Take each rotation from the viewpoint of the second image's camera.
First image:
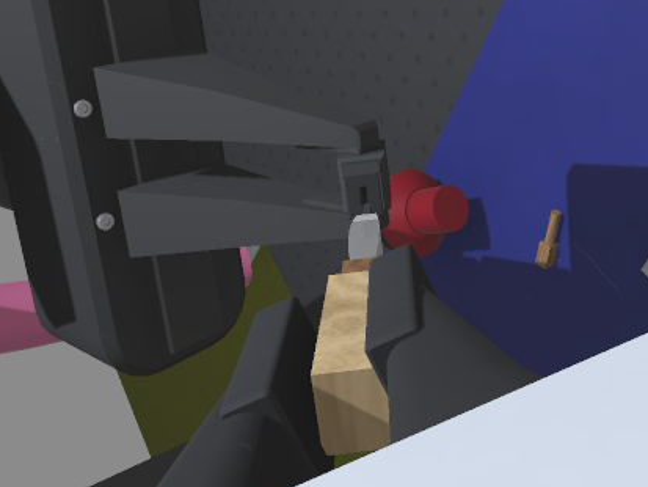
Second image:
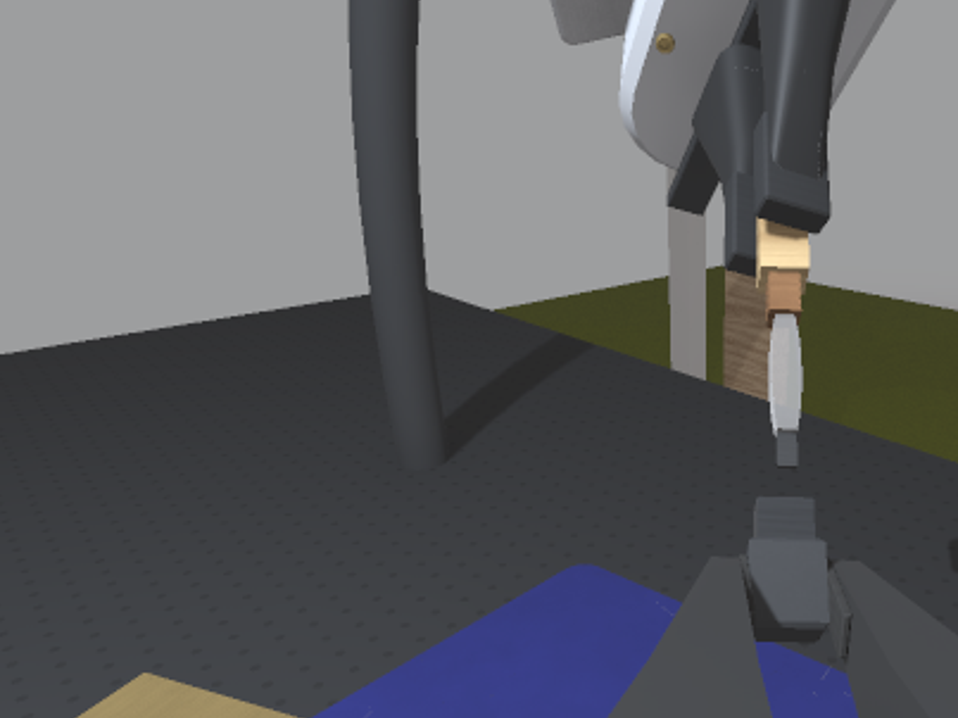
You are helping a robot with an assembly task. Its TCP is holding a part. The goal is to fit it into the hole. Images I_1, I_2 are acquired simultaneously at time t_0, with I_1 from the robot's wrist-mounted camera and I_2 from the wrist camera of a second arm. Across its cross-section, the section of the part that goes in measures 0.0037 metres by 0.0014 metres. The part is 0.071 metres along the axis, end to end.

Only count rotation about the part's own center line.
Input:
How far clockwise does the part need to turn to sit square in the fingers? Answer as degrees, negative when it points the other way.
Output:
19
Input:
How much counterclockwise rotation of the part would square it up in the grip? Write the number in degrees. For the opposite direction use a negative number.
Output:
-19
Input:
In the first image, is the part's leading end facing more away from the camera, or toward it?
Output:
Away
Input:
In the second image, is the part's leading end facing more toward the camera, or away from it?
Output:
Toward
